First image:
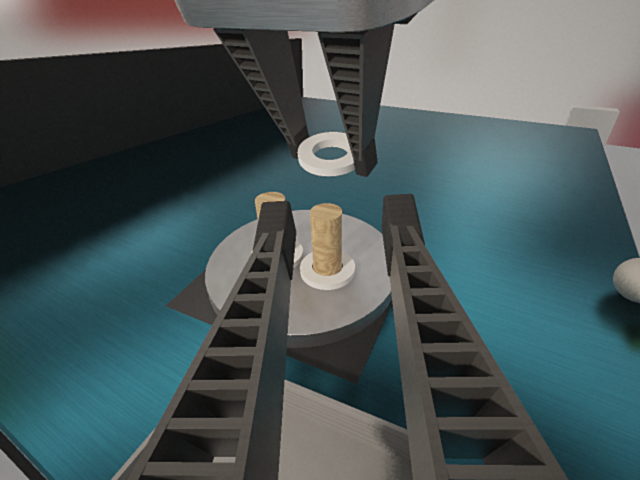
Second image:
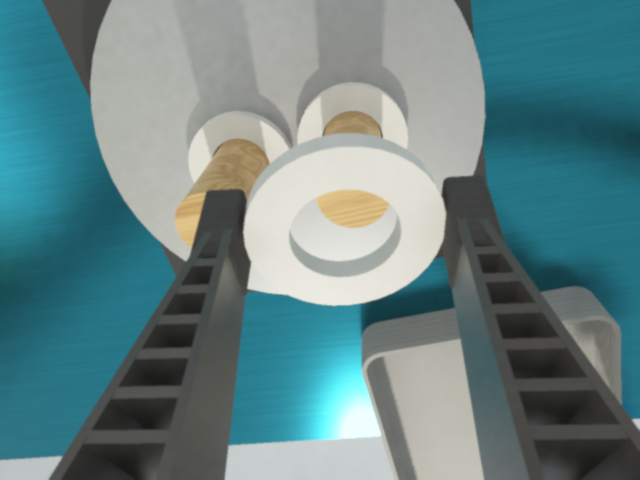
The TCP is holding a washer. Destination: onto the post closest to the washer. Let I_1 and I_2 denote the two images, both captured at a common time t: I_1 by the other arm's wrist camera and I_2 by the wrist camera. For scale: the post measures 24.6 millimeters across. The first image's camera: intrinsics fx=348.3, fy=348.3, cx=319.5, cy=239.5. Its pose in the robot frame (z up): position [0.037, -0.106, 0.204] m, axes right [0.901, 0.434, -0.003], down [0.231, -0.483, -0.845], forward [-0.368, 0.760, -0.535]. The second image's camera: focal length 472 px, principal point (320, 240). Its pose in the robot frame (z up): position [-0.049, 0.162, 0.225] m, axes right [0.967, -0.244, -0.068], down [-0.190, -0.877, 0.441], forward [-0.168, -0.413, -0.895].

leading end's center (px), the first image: (330, 156)
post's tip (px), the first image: (326, 211)
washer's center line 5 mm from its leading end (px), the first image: (330, 150)
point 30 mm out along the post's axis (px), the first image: (325, 175)
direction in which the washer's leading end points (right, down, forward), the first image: [0.06, 0.68, 0.73]
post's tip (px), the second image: (353, 195)
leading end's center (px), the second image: (342, 220)
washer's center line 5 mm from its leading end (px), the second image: (344, 233)
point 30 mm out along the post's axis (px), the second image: (354, 241)
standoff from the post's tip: 39.3 mm
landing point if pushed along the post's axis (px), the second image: (344, 162)
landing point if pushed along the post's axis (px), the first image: (331, 204)

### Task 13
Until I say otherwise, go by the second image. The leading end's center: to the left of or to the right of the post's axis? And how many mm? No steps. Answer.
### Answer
left, 3.0 mm

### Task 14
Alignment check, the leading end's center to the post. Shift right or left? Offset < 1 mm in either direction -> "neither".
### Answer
right

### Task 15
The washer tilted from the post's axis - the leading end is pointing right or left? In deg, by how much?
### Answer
left, 6°

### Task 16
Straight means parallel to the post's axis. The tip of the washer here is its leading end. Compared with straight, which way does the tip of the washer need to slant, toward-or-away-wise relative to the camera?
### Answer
Away from the camera

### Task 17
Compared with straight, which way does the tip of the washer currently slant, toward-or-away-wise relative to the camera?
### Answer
Toward the camera

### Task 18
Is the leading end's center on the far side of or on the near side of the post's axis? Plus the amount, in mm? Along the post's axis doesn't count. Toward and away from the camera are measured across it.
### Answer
near side, 11.3 mm

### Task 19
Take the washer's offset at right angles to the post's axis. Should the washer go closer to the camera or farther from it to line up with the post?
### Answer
Farther
